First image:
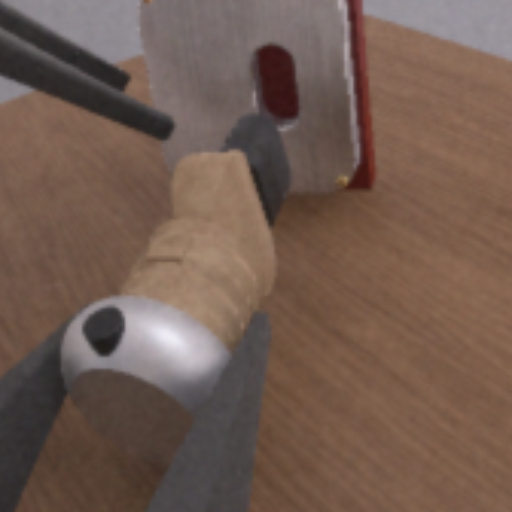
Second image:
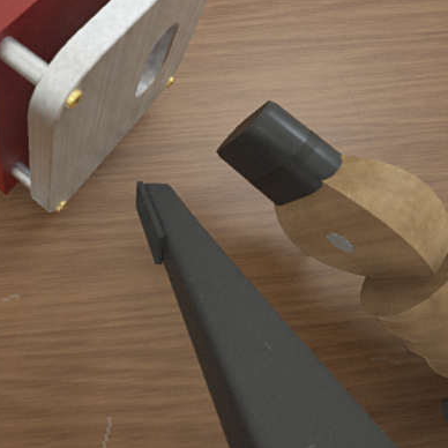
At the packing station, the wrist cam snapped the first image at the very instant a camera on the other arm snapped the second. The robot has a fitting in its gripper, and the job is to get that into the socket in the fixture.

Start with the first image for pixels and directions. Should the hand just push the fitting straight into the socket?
Not yet. Swing the fitting's tail end 2° right and 7° up in the image, pivoting on its tip. Roll it 5° clockwise, as seen from its tail end. Shift the fitting 3.5 mm left and 9.3 mm up in the image. Then slide it straight in.
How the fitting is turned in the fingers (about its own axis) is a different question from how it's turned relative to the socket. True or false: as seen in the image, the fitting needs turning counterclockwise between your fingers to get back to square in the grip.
False
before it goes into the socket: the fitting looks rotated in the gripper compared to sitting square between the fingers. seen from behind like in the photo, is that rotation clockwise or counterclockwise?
counterclockwise
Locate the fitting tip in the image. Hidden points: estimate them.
(264, 152)
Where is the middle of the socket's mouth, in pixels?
(275, 87)
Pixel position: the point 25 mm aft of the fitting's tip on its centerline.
(237, 205)
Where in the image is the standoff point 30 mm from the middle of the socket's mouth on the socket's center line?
(246, 127)
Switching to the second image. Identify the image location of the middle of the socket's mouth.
(156, 61)
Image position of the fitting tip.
(241, 127)
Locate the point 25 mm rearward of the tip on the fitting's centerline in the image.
(320, 191)
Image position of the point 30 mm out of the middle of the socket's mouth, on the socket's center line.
(253, 125)
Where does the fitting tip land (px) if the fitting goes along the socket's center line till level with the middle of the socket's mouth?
(157, 71)
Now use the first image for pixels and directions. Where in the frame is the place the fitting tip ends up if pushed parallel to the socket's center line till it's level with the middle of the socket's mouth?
(288, 113)
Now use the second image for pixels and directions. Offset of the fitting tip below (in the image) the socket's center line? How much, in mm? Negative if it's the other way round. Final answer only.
2.2
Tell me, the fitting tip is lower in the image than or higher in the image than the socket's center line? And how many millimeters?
2.2 mm lower
